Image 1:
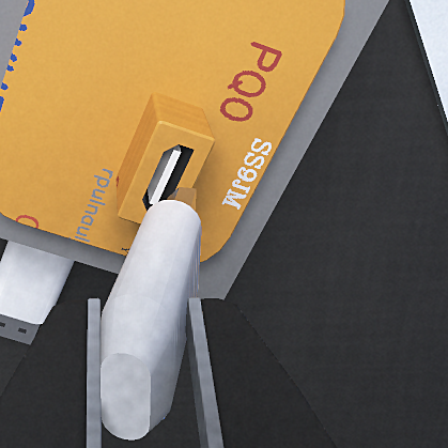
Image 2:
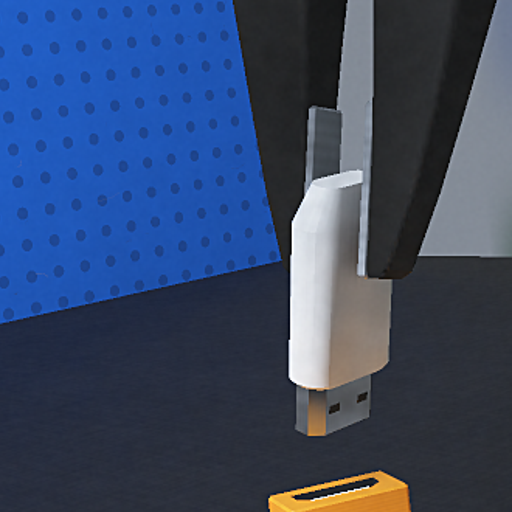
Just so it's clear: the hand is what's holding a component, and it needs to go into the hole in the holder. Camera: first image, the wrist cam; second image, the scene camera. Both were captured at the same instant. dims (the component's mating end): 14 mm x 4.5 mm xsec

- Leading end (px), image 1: (180, 225)
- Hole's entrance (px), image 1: (165, 180)
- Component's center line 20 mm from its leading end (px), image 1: (158, 293)
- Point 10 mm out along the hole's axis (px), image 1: (171, 208)
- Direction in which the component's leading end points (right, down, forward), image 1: [0.27, -0.37, 0.89]
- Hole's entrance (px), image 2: (337, 489)
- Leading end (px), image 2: (337, 422)
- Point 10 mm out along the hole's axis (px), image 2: (330, 428)
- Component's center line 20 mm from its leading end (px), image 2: (341, 305)
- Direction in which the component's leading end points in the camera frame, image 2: [-0.03, 0.93, 0.35]
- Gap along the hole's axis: 10.0 mm
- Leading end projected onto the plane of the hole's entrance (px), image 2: (344, 483)
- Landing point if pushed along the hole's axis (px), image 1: (174, 196)
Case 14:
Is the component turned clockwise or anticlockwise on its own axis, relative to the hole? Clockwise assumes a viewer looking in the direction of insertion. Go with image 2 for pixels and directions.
Anticlockwise
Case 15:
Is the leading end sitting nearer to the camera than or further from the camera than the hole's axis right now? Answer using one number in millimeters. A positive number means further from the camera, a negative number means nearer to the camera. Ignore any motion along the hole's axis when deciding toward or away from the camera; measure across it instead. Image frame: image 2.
3.4
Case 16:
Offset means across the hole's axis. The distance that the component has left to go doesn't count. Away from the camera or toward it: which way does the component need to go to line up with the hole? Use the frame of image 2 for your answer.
toward
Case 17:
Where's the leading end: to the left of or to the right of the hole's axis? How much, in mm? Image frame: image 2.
1.2 mm right
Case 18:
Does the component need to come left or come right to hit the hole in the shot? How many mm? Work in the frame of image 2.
Left, 1.2 mm
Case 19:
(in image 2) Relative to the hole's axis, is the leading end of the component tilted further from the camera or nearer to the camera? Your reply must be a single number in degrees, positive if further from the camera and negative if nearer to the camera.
13
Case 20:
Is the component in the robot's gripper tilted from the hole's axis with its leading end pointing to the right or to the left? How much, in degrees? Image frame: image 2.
8 degrees left
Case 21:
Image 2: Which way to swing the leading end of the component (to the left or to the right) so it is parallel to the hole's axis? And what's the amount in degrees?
8 degrees right
